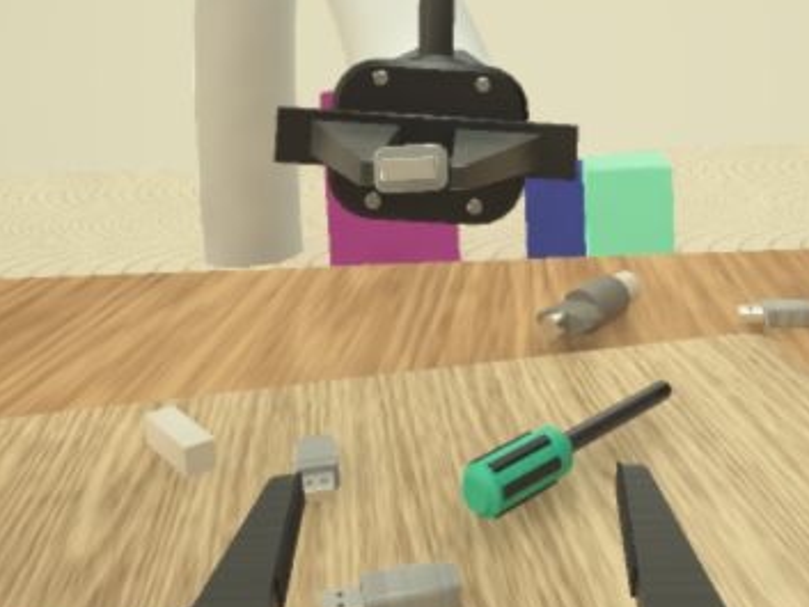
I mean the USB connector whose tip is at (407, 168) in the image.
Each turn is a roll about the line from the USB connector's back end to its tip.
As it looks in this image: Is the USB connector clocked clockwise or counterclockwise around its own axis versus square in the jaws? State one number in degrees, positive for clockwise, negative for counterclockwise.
-7
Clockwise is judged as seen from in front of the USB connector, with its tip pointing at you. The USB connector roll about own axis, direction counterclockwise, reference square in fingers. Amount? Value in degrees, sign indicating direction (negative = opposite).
+7
